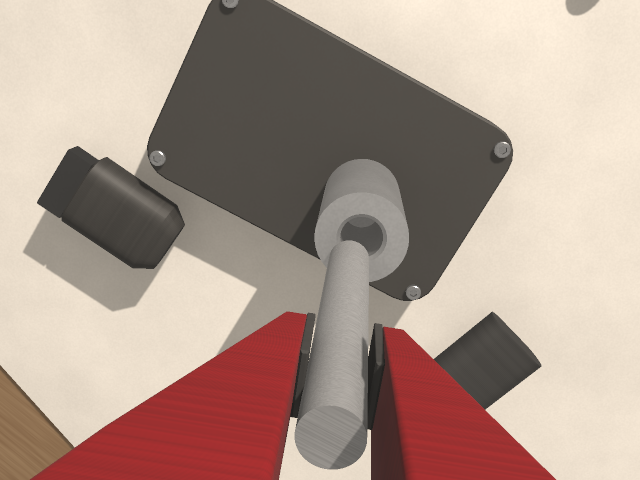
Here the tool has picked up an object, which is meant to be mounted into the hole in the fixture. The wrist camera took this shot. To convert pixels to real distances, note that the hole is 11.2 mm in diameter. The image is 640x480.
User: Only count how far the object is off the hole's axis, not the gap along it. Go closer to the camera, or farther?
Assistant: Closer.

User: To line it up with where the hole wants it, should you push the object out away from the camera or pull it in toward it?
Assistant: Pull in

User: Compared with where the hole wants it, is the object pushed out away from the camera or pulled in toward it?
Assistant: Pushed out

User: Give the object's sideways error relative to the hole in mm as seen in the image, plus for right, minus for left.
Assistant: -3.0 mm
